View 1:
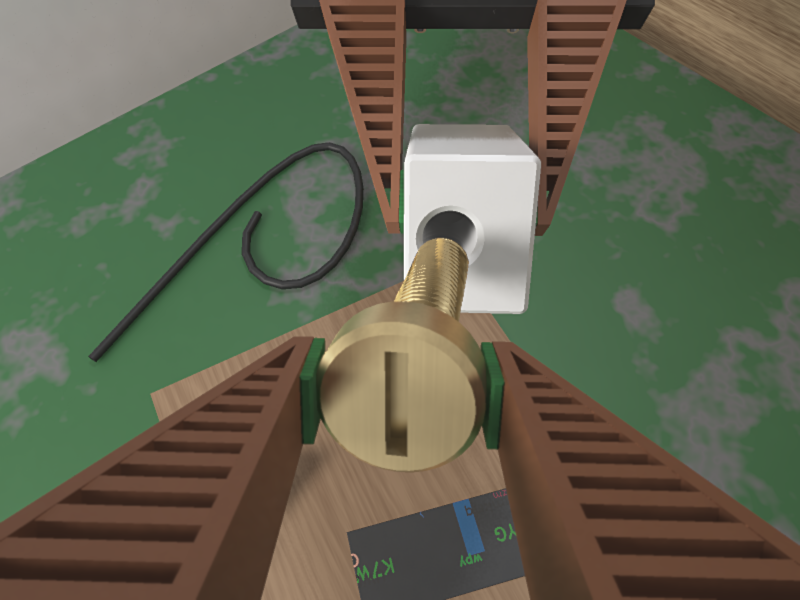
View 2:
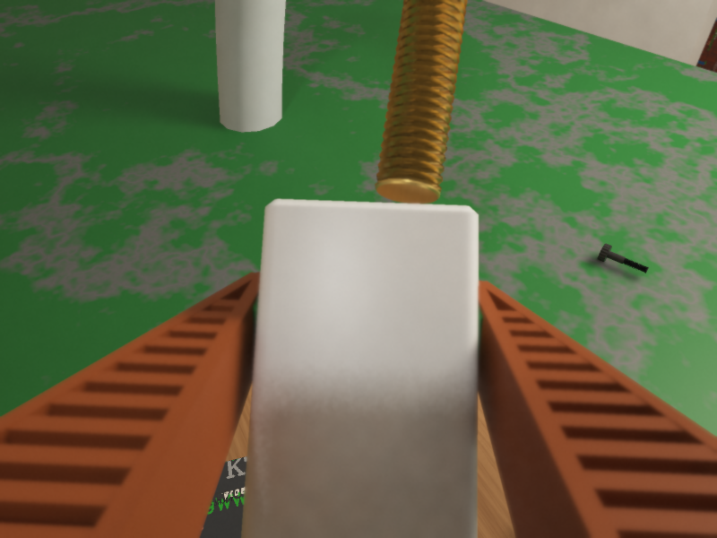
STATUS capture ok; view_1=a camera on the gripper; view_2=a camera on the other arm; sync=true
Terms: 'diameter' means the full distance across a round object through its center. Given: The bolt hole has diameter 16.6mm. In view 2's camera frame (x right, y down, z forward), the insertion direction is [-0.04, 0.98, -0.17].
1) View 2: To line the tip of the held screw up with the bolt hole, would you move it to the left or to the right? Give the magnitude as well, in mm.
Left, 2.3 mm
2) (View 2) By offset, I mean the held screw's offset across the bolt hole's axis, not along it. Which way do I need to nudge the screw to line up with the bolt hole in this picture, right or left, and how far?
Left, 2.3 mm
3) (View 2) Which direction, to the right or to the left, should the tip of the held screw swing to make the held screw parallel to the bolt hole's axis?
Right
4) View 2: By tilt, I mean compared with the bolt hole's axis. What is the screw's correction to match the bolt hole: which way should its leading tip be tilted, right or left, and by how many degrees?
Right, 7 degrees
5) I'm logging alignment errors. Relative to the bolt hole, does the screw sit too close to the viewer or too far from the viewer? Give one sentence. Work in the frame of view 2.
It sits too far from the viewer.
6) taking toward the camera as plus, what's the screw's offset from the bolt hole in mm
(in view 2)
-4.1 mm
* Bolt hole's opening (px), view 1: [450, 239]
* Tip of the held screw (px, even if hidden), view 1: [441, 263]
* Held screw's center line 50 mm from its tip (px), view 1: [417, 338]
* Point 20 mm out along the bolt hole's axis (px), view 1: [451, 261]
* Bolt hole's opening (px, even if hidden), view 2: [395, 233]
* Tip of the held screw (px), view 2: [407, 194]
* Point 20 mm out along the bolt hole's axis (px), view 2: [398, 149]
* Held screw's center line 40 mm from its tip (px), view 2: [429, 39]
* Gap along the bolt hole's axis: 10.6 mm
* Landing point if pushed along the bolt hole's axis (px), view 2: [405, 238]
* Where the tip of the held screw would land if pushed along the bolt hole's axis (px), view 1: [441, 251]
